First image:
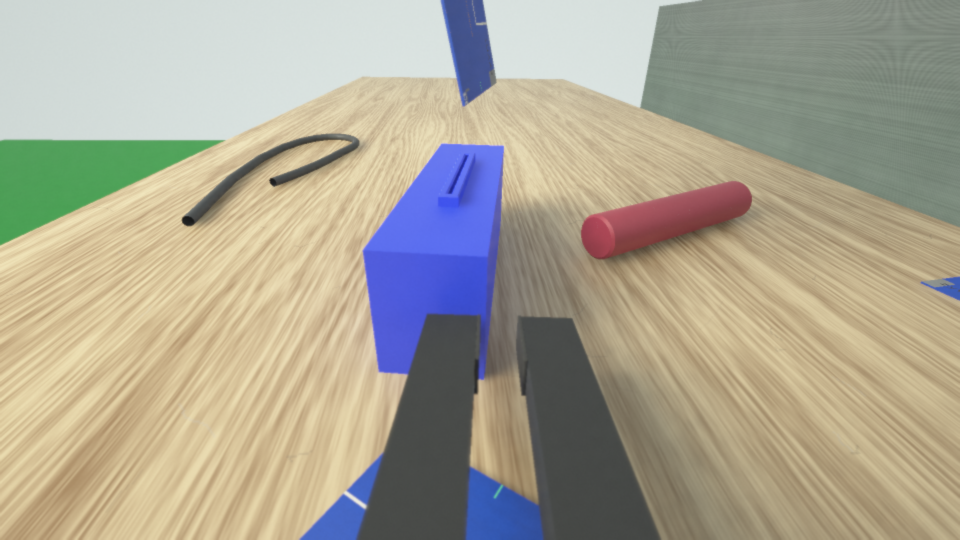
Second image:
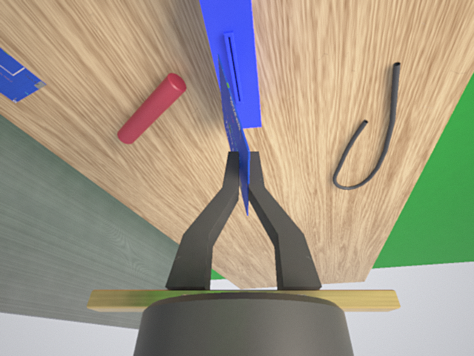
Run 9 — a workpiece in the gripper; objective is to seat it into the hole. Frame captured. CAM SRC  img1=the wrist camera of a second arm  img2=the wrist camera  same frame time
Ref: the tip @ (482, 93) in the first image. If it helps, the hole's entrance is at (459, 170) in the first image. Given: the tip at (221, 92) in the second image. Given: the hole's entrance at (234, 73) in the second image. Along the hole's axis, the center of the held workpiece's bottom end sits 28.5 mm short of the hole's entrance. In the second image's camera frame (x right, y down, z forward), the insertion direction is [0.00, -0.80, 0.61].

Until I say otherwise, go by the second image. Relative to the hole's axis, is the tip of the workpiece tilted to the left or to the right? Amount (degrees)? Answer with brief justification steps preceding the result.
Tip at (221, 92)
50 mm back along its center line: (234, 139)
If it were straight, that would be at (216, 143)
The difference has a component of 17.7 px to the right
At about 1.72 px/mm, that's 17.7 / 1.72 = 10.3 mm
Its tail end leans asin(10.3 / 50) = 12° that way, so its tip points to the left
So: left, 12°
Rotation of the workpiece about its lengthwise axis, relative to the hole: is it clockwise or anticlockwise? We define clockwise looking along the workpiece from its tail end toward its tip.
clockwise
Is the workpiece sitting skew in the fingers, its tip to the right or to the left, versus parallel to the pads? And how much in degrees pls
left, 12°
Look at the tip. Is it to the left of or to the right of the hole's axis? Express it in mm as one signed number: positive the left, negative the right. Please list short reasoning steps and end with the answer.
Tip at (221, 92), hole at (234, 73)
Gap along the axis ≈ 28.5 mm
Pushed straight in, it lands at (223, 70)
Its miss has a component of 11.6 px to the left
Scale that way ≈ 1.27 px/mm
Offset = 11.6 / 1.27 = 9.1 mm
So: 9.1
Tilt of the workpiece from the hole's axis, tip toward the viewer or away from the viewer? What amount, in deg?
away, 3°
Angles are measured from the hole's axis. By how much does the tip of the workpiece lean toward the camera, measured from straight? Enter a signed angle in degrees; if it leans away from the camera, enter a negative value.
-3°
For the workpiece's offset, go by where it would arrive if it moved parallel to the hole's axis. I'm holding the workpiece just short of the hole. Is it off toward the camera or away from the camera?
It's off toward the camera.
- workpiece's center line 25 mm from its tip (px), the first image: (467, 9)
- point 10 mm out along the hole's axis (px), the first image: (459, 144)
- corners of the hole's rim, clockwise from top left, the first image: (465, 154), (468, 154), (451, 192), (447, 192)
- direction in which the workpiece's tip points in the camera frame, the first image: [0.20, 0.86, 0.46]
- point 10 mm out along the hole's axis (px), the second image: (234, 80)
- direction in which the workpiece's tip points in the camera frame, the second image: [-0.21, -0.76, 0.62]
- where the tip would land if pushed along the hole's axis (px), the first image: (480, 174)
